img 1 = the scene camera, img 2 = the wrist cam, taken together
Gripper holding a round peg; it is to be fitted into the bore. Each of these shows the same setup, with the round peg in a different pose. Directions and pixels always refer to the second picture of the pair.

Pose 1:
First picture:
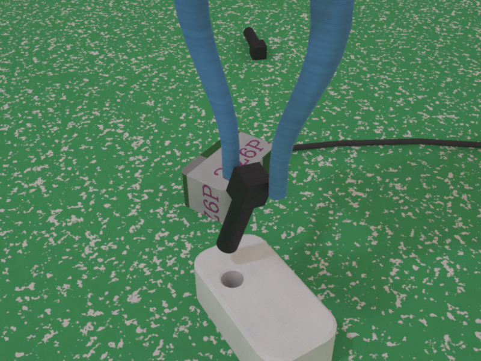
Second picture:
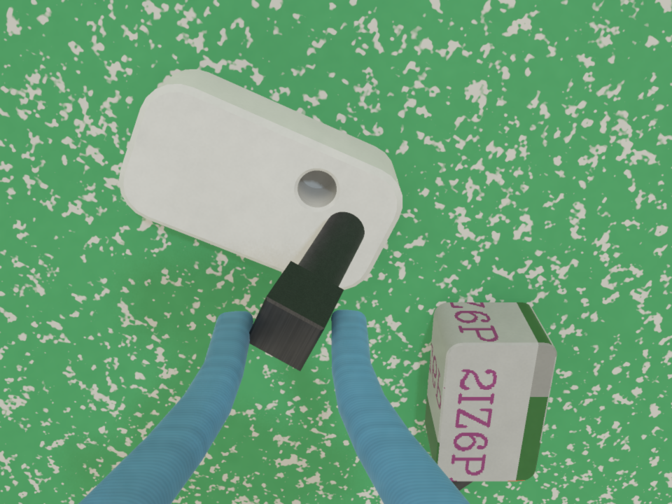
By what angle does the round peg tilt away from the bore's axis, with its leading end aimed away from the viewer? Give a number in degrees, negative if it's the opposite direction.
-3.4
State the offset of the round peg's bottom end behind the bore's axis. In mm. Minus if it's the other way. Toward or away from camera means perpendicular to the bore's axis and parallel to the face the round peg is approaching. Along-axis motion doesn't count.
6.6
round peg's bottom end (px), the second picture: x=344, y=230

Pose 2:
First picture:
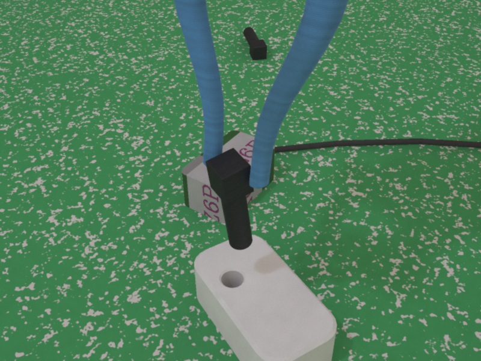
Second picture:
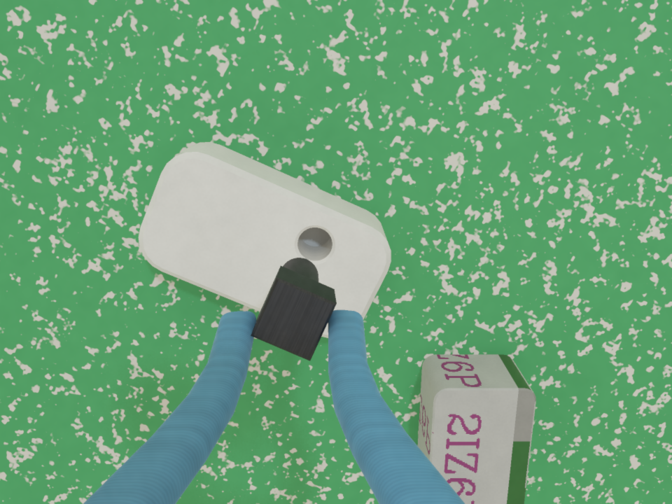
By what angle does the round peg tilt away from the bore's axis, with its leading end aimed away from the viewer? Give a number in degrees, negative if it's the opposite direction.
9.0
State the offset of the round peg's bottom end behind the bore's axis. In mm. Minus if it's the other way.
1.7
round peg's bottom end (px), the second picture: x=299, y=276

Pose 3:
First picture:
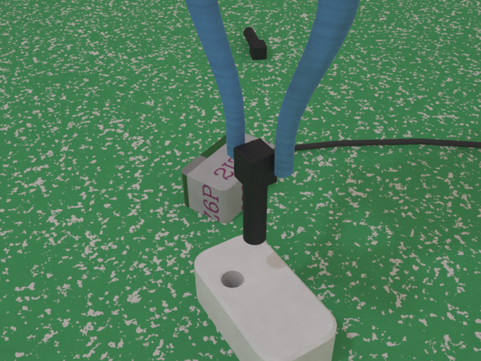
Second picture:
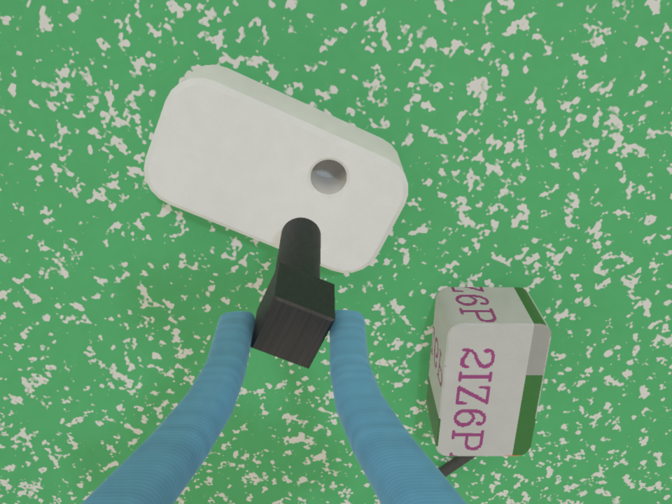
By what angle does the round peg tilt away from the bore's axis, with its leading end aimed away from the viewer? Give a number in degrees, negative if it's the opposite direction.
0.0
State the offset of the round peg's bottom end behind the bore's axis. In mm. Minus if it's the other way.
8.2
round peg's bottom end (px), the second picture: x=301, y=235

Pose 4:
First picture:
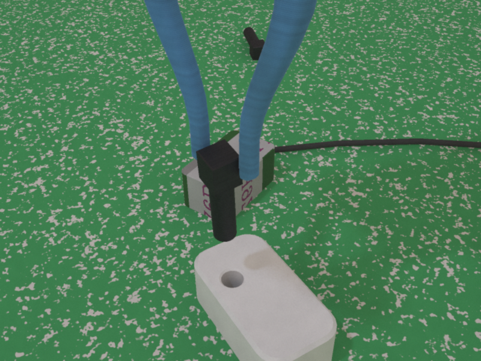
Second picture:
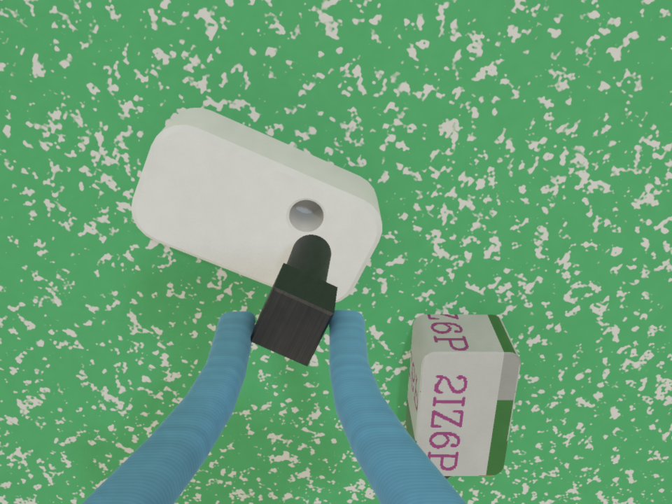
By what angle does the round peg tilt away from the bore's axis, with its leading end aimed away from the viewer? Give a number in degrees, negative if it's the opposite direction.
7.2
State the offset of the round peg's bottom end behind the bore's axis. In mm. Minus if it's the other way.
-1.8
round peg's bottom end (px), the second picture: x=311, y=253
